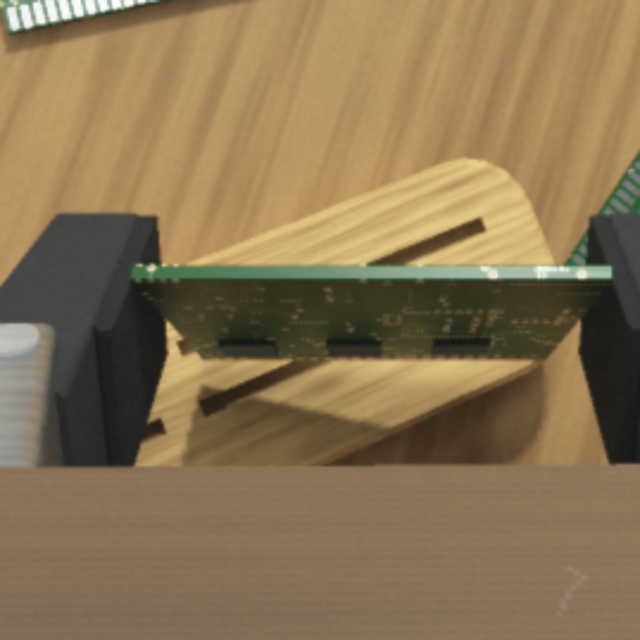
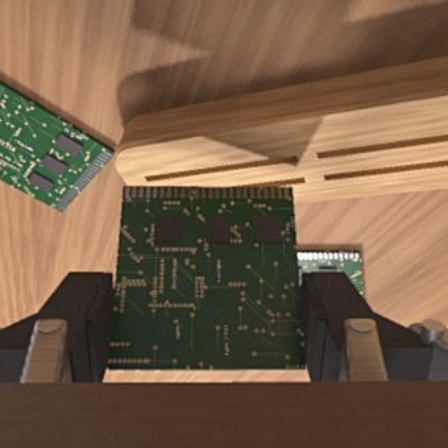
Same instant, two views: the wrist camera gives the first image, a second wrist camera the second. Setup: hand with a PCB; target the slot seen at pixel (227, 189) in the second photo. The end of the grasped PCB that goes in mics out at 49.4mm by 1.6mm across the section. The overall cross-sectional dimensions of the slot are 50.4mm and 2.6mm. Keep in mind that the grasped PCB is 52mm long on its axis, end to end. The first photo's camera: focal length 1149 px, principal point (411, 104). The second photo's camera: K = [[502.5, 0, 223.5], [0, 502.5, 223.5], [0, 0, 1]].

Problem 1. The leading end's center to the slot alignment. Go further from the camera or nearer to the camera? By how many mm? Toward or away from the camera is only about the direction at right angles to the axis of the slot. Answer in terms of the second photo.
9.4 mm further
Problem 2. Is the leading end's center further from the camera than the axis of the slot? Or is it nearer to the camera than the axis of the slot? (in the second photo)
nearer
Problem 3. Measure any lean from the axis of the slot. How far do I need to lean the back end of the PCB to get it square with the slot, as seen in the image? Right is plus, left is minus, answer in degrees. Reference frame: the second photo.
-12°
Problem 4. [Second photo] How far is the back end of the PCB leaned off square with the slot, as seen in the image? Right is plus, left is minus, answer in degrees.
12°
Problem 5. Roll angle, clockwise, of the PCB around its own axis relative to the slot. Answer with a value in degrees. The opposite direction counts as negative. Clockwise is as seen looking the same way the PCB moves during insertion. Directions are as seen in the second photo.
23
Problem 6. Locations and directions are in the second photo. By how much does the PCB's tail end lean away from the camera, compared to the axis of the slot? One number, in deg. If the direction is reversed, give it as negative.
11
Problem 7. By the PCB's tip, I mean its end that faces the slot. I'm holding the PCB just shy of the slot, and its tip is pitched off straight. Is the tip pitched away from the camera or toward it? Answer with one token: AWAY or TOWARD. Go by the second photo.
TOWARD
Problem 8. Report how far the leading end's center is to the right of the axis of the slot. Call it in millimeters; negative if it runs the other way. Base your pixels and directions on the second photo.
-5.8
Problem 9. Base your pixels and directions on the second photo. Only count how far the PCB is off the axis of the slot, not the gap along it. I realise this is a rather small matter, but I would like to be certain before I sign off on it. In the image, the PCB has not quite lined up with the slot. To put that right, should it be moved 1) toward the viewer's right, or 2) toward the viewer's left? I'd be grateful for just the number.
1
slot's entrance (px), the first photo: (336, 284)
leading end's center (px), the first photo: (375, 354)
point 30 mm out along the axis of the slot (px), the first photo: (371, 283)
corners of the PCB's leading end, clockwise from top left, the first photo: (207, 349), (541, 348), (542, 360), (207, 360)
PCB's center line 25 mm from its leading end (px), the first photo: (374, 322)
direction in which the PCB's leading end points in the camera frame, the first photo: [-0.02, 0.36, 0.93]
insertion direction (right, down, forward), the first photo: [-0.21, 0.16, 0.97]
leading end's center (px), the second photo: (208, 187)
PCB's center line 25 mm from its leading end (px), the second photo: (207, 268)
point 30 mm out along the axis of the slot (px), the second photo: (209, 268)
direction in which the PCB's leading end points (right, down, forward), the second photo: [-0.01, -0.91, 0.41]
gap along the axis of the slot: 8.7 mm
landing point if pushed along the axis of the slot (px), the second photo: (213, 165)
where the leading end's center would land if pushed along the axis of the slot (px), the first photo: (365, 351)
